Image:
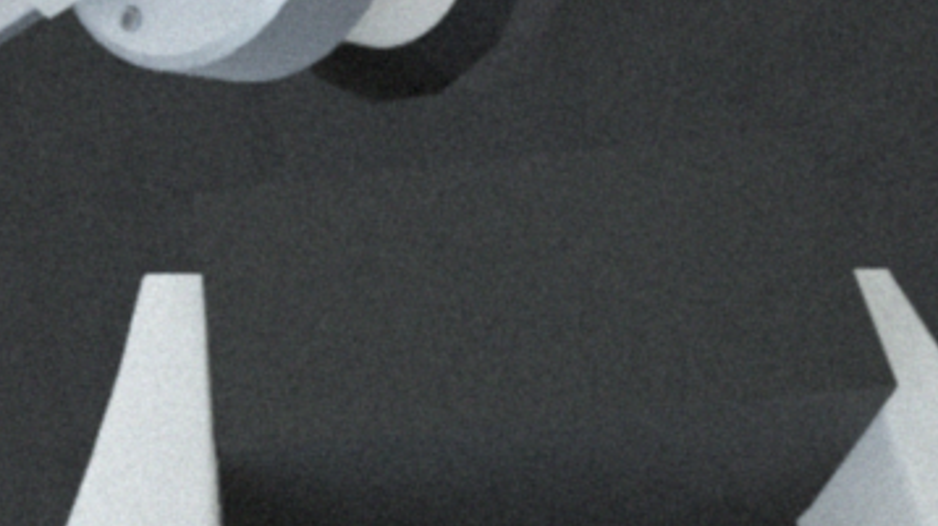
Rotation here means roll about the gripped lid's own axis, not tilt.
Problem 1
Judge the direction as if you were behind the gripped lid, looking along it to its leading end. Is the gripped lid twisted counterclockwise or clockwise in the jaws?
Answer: counterclockwise
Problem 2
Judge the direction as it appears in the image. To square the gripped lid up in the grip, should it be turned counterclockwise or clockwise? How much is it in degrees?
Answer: 6.4 degrees clockwise
